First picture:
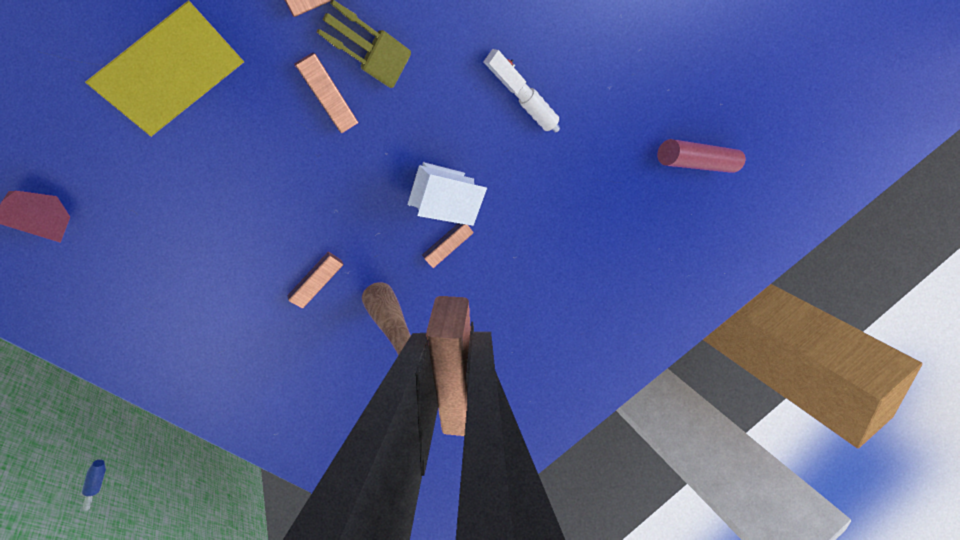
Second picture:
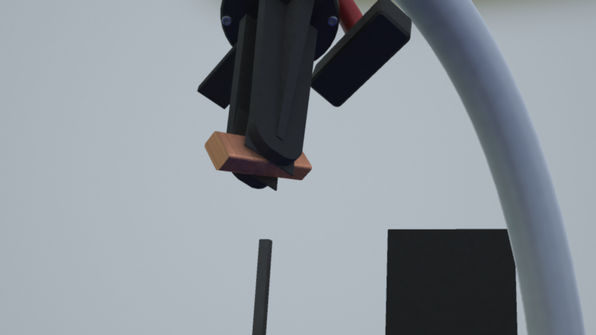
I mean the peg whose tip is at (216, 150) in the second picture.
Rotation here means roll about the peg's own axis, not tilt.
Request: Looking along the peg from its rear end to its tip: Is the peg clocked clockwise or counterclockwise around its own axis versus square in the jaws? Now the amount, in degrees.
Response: clockwise, 7 degrees

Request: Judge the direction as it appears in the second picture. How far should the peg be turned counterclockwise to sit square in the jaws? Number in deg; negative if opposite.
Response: -7
